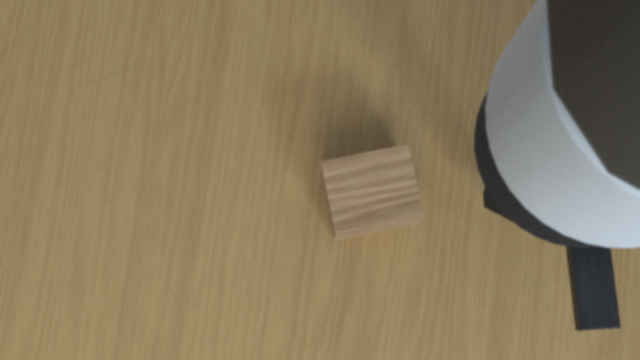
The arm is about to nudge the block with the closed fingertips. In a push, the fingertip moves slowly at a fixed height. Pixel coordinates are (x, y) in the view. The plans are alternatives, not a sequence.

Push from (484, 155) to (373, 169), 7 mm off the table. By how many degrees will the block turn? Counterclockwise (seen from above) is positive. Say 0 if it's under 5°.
19

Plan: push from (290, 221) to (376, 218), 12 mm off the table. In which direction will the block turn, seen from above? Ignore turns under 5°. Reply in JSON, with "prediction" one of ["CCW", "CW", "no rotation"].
{"prediction": "CCW"}

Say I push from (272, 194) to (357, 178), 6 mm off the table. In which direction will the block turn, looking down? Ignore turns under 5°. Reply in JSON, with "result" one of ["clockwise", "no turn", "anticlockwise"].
{"result": "clockwise"}

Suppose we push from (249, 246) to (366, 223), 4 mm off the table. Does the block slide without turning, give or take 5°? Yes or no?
No

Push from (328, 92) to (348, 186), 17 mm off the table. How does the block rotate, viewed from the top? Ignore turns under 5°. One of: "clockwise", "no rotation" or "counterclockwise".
counterclockwise

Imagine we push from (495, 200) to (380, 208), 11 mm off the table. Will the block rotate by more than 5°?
Yes

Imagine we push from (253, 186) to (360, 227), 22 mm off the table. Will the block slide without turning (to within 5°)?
No

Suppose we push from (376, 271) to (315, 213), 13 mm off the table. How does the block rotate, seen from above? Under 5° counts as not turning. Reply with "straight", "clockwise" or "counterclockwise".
clockwise

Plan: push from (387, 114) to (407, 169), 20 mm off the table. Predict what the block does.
It slides, and turns clockwise by about 25° (seen from above).

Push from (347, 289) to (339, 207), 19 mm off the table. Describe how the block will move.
It slides, and turns clockwise by about 25° (seen from above).

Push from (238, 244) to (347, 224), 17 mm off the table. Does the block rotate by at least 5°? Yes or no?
Yes
